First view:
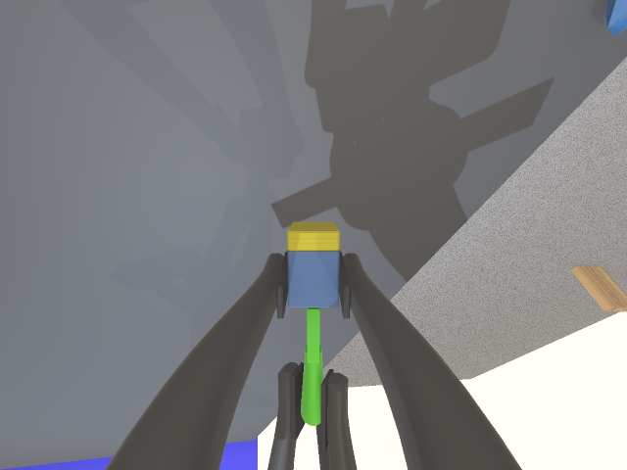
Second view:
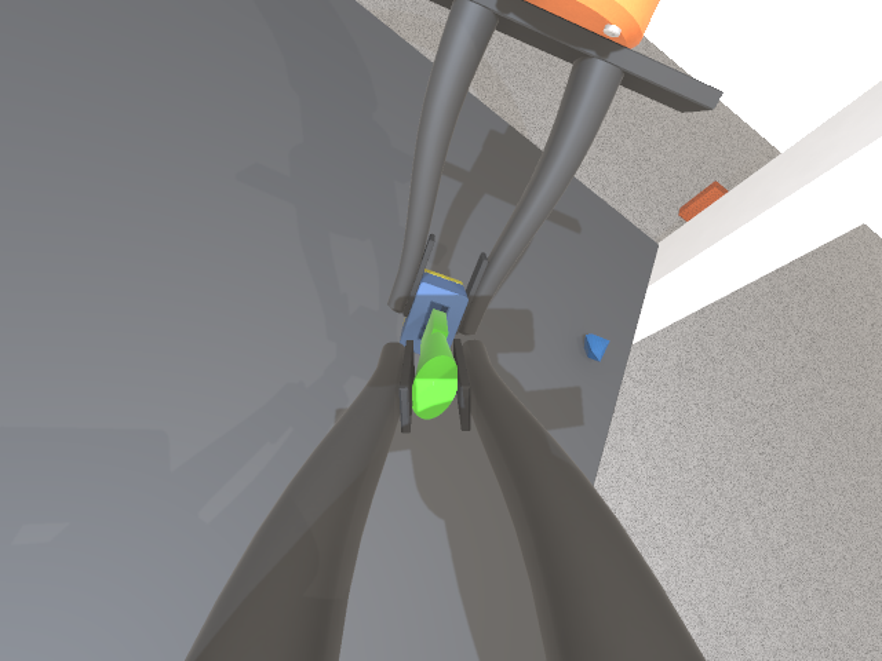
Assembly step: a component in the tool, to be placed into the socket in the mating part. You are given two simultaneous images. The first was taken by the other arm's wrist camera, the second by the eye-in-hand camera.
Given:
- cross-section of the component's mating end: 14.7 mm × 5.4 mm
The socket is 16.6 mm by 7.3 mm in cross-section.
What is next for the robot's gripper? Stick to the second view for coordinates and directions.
It's lined up and straight, so guide it straight in.
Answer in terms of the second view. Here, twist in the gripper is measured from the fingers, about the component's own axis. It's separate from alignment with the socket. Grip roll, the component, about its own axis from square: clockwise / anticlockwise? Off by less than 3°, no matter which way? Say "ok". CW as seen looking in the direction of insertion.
clockwise
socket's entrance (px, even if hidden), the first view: [313, 294]
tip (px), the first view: [313, 303]
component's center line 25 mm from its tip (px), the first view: [313, 353]
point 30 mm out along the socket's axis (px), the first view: [313, 355]
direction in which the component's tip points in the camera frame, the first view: [0.00, -0.99, -0.17]
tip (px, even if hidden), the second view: [433, 326]
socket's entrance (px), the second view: [433, 323]
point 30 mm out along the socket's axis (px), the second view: [434, 350]
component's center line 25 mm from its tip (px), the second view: [433, 349]
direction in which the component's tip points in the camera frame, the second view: [-0.02, -0.32, 0.95]
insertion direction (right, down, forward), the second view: [-0.03, -0.32, 0.95]
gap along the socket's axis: 4 mm
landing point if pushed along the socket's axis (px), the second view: [433, 323]
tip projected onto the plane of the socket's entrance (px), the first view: [313, 294]
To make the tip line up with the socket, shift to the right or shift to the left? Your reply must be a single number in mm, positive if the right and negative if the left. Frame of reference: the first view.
0
